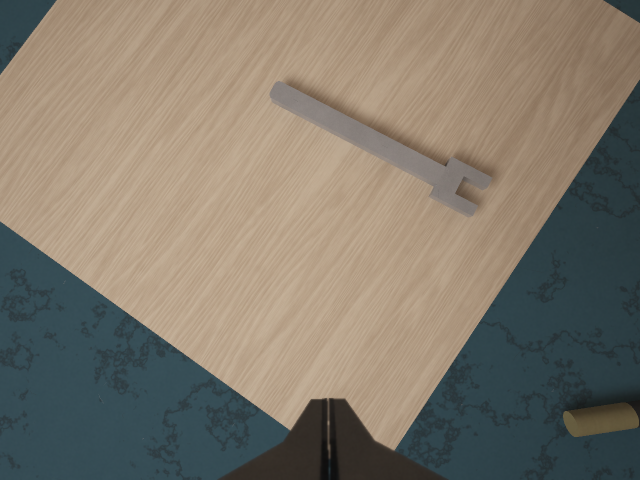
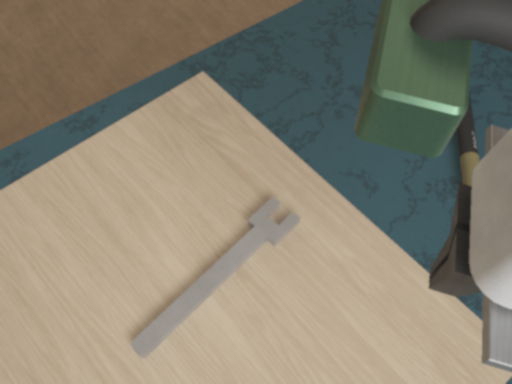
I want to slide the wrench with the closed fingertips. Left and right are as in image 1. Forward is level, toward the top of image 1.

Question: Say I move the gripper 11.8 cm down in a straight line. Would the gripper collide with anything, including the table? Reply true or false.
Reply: false
